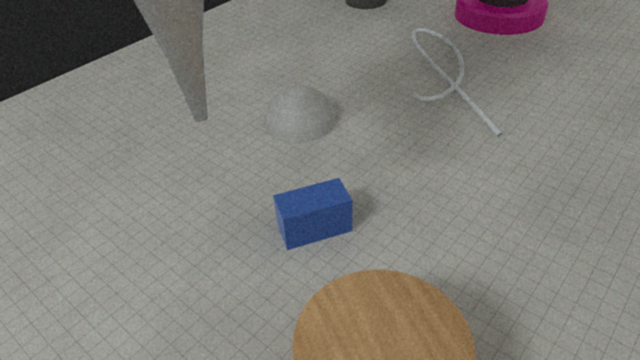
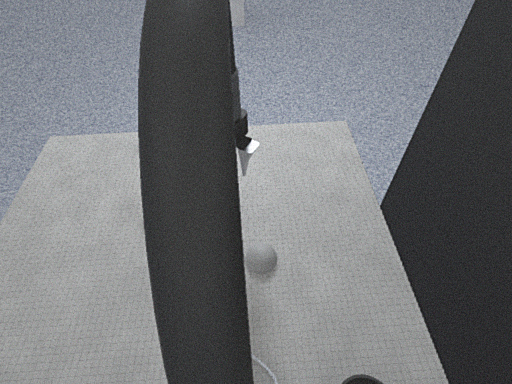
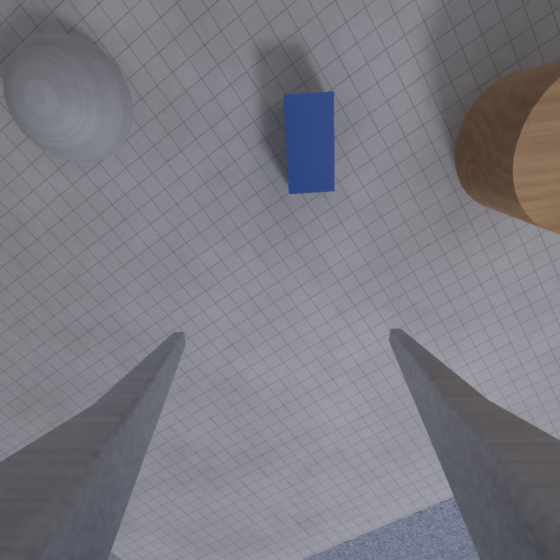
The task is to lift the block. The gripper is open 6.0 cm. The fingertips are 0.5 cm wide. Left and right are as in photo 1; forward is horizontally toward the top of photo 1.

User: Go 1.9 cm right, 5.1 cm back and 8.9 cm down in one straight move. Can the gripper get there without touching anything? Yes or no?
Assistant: Yes
